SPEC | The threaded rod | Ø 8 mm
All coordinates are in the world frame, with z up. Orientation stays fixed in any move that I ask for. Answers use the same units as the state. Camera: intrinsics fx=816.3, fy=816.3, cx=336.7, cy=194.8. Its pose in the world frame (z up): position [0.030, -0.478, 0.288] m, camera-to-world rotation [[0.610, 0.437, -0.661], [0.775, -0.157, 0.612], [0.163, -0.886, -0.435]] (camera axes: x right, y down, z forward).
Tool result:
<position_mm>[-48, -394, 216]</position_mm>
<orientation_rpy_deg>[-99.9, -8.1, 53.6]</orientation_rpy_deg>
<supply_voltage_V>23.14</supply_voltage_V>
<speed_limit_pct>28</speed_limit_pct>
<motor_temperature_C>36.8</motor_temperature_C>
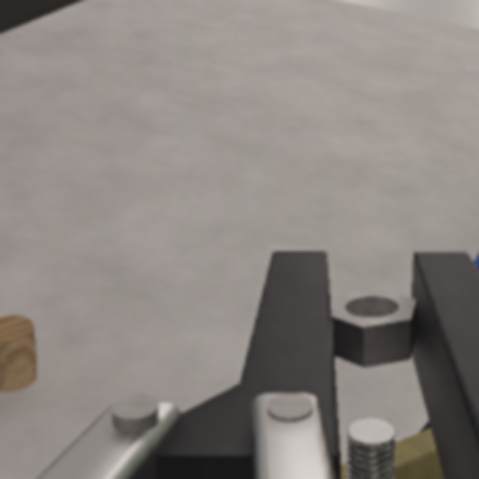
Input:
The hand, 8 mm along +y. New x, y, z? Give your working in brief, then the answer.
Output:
Now at [-48, -394, 216]
Move by [0, 8, 0]
x: -48 + 0 = -48
y: -394 + 8 = -386
z: 216 + 0 = 216
=> [-48, -386, 216]
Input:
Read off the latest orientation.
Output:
[-99.9, -8.1, 53.6]
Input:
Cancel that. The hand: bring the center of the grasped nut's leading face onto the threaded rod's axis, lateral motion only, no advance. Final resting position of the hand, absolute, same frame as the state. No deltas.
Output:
[-47, -395, 216]
